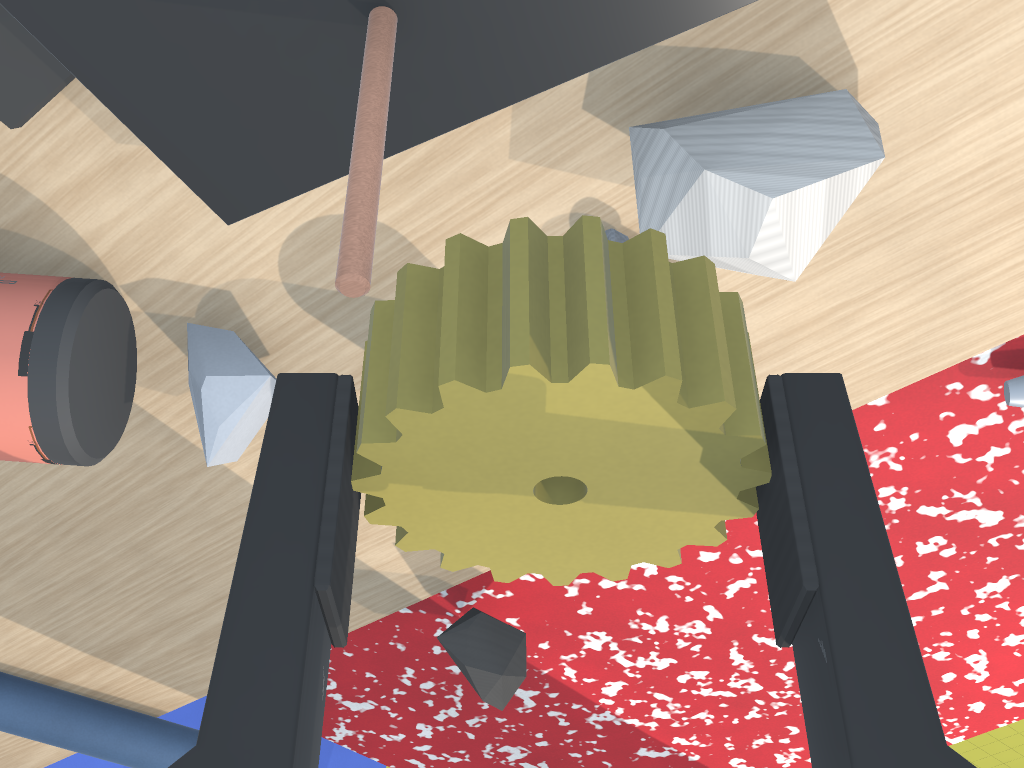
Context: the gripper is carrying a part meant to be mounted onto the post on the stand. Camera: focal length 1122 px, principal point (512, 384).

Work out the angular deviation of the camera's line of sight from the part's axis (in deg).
51 degrees
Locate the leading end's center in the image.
(556, 351)
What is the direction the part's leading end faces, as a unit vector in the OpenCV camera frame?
[0.00, -0.80, 0.60]
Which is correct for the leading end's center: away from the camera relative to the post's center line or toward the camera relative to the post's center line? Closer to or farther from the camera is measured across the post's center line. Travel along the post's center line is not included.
toward
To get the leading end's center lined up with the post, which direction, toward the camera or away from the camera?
away
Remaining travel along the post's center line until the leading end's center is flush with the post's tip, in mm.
23.5 mm
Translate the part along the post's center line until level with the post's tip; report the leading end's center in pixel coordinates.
(551, 210)
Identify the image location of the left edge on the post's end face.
(339, 288)
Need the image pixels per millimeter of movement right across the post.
7.1
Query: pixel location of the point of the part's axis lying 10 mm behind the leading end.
(558, 421)
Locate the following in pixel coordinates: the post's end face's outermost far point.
(352, 297)
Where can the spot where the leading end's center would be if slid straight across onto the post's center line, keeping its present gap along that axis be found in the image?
(336, 426)
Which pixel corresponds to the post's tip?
(352, 289)
